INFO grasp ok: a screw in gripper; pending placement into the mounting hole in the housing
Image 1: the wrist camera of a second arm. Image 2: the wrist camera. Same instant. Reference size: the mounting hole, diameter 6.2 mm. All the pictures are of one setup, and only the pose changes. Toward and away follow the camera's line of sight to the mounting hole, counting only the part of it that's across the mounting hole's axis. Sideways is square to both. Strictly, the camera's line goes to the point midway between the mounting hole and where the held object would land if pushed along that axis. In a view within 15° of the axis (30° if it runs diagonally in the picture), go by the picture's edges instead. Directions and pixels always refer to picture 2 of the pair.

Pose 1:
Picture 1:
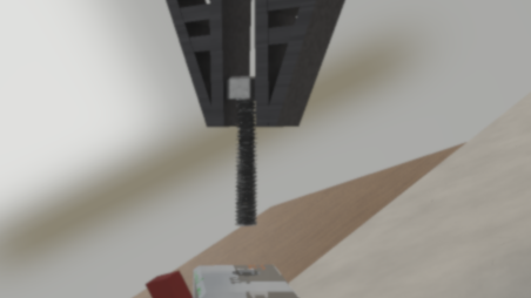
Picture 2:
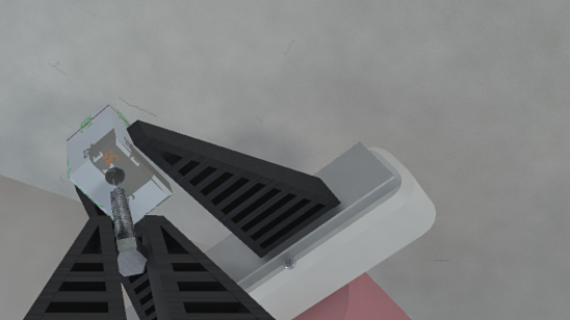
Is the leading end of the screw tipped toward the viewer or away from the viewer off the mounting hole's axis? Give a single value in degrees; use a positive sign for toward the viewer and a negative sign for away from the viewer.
0

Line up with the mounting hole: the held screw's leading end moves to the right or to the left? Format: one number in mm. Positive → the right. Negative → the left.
0.0
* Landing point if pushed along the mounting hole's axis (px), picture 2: (115, 176)

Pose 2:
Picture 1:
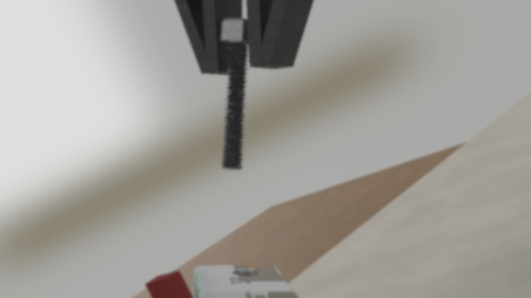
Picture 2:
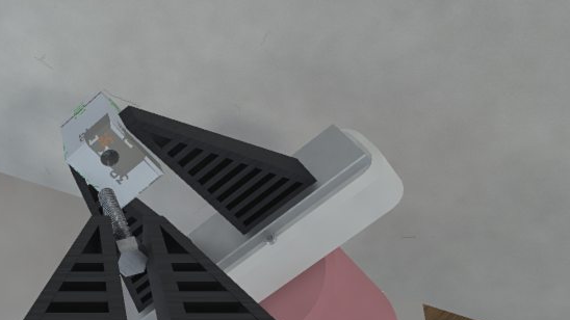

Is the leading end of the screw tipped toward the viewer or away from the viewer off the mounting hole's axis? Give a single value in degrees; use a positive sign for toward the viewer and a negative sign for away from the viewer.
1

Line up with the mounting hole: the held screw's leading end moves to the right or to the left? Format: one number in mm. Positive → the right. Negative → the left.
3.9
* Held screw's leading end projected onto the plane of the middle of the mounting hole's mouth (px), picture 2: (97, 158)

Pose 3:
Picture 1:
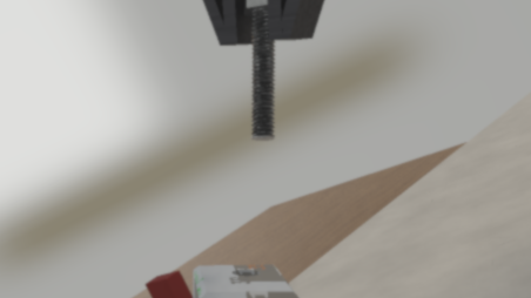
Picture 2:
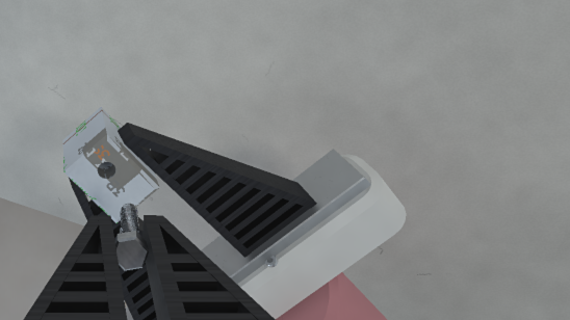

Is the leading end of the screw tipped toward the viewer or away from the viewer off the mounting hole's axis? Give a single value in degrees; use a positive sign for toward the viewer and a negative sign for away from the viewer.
-10

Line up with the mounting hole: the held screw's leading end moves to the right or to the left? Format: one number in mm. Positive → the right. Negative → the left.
-4.1
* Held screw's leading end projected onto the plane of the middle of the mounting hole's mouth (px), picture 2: (119, 170)

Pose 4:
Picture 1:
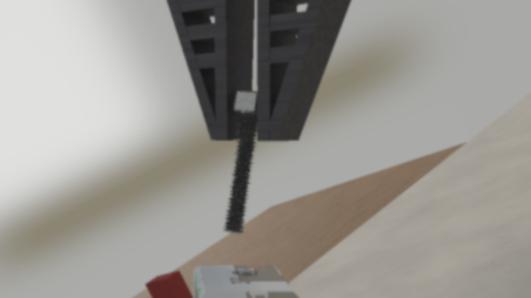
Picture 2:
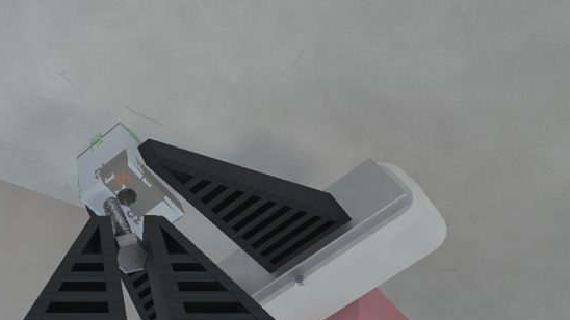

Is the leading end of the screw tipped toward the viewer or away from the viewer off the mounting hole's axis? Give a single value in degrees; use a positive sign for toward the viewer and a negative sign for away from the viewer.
-8

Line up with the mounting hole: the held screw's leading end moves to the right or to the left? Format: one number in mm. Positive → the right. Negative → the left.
4.8
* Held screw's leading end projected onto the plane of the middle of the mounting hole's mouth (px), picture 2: (109, 190)

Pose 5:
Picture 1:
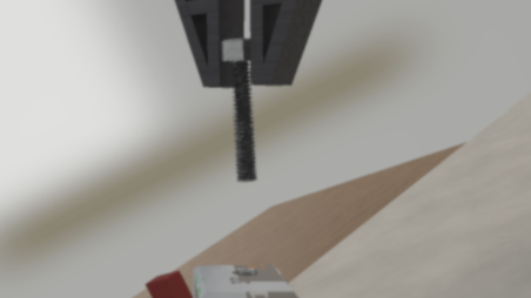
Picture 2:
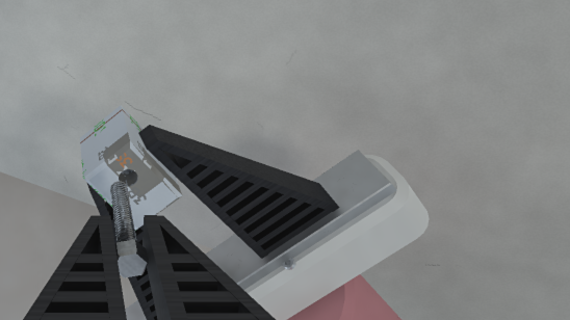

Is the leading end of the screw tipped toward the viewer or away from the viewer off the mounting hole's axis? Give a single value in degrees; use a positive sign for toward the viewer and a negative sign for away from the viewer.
6

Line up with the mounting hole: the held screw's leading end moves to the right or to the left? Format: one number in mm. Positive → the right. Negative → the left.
3.4
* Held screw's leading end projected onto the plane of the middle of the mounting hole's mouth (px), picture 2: (112, 156)

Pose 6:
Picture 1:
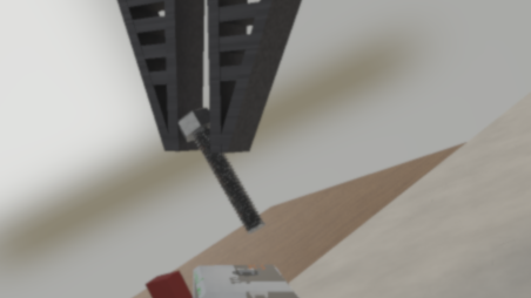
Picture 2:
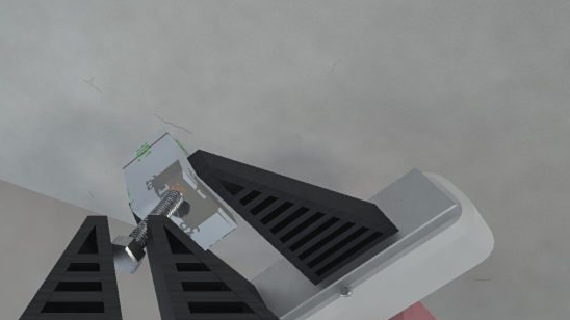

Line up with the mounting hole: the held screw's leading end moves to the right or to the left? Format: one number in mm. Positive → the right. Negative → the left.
0.1
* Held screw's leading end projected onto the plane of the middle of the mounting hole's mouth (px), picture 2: (170, 182)
